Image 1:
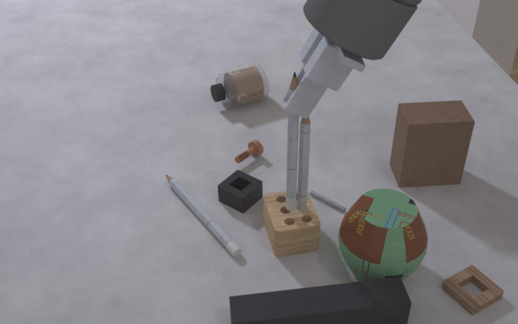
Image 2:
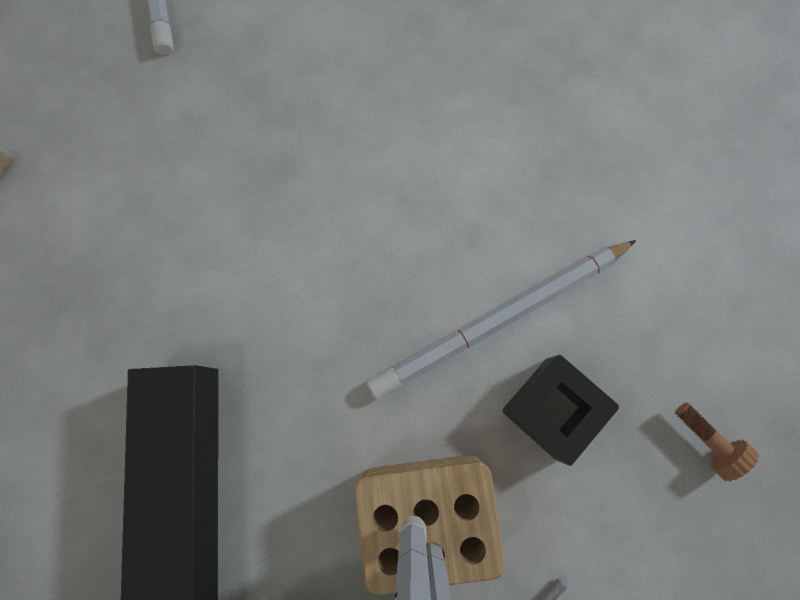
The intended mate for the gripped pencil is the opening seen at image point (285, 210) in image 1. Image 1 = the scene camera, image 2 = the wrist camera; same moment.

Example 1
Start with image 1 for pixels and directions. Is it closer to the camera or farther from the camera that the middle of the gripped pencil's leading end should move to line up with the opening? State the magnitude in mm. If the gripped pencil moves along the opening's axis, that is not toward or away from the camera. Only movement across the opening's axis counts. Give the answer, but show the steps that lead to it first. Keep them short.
Leading end at (291, 208), opening at (285, 210)
Gap along the axis ≈ 6.8 mm
Pushed straight in, it lands at (290, 213)
Its miss has a component of 3.2 px closer to the camera
Scale that way ≈ 0.69 px/mm
Offset = 3.2 / 0.69 = 4.6 mm
Answer: 4.6 mm farther
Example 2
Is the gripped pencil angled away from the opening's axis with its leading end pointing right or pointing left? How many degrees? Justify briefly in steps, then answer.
Leading end at (291, 208)
50 mm back along its center line: (292, 166)
If it were straight, that would be at (292, 166)
The difference has a component of 0.0 px left
At about 1.1 px/mm, that's 0.0 / 1.1 = 0.0 mm
Its back end leans asin(0.0 / 50) = 0° that way
Answer: 0°
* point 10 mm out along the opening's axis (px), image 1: (285, 202)
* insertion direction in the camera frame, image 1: [0.01, 0.80, 0.61]
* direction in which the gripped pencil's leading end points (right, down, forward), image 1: [0.01, 0.80, 0.61]
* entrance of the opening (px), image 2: (426, 512)
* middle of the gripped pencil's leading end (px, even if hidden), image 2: (413, 528)
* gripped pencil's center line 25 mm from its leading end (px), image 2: (413, 544)
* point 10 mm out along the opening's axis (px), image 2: (426, 517)
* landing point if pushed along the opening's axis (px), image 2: (413, 524)
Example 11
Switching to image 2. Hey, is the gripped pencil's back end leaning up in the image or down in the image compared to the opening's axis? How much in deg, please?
0°
